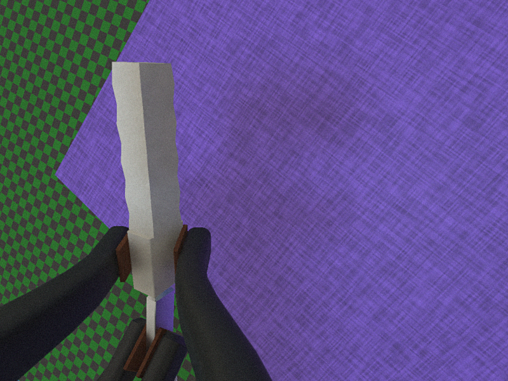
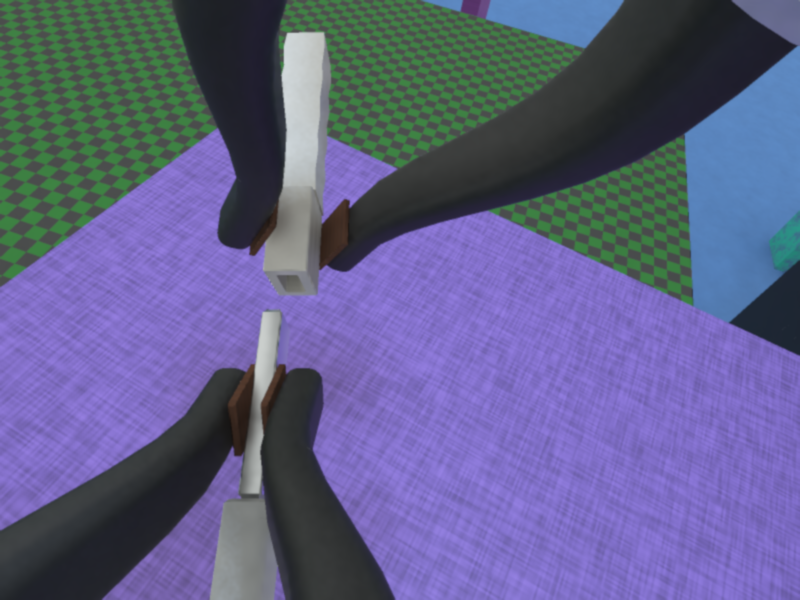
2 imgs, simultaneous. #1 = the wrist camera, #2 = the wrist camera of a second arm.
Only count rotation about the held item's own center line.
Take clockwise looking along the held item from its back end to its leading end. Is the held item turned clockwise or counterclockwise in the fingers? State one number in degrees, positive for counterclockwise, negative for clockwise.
-30.8
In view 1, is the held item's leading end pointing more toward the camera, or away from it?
away
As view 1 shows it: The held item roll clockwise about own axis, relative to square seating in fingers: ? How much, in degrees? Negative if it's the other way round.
30.8
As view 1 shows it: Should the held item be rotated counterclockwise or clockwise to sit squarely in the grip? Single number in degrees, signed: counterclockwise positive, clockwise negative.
30.8
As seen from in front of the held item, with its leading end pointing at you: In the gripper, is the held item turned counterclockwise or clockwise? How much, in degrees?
30.8° counterclockwise
